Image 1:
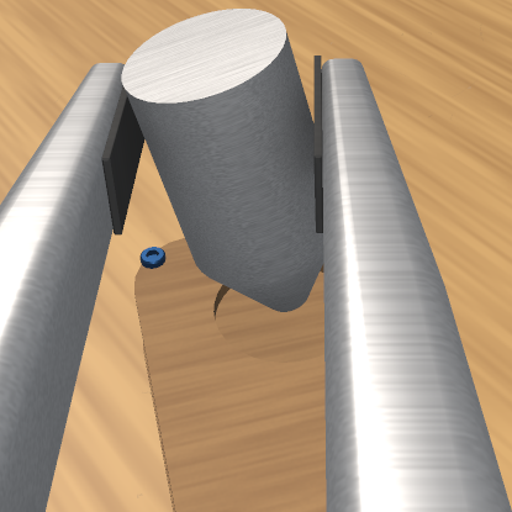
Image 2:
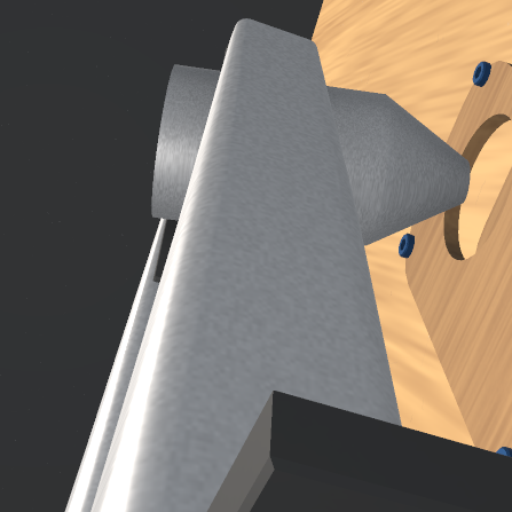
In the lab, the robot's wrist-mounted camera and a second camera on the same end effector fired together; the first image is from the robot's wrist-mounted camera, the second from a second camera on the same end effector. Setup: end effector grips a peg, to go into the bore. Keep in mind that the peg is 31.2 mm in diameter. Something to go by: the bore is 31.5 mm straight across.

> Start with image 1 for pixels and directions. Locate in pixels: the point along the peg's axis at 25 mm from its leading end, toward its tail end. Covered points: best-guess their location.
x=257, y=206
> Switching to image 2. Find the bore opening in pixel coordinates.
x=478, y=186
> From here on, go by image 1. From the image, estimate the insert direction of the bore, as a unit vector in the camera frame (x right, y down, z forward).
[0.04, 0.85, 0.53]
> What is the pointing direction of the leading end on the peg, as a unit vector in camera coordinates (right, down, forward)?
[0.26, 0.83, 0.50]
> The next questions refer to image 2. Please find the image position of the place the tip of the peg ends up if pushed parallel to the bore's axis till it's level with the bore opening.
x=479, y=187
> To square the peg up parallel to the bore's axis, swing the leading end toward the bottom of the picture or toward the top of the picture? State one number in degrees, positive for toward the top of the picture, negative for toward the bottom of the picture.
-10
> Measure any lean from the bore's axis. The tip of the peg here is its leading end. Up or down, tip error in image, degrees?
Up 10°
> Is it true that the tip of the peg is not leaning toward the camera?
No
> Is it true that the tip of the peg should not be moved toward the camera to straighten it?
Yes
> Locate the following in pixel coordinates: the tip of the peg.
x=464, y=181
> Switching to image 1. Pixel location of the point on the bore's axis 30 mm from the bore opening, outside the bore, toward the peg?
x=281, y=196
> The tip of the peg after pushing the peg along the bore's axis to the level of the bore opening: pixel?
x=289, y=308
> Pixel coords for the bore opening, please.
x=287, y=305
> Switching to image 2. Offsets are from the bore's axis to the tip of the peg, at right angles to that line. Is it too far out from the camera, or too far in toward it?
Too far in toward the camera, 0.9 mm.
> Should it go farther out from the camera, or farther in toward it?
Farther out from the camera, 0.9 mm.
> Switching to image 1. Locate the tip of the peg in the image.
x=288, y=296
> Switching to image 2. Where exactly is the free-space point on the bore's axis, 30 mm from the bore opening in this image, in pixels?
x=343, y=141
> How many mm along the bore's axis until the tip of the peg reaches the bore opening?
3.5 mm
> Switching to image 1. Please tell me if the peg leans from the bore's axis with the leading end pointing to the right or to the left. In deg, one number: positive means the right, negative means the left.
12
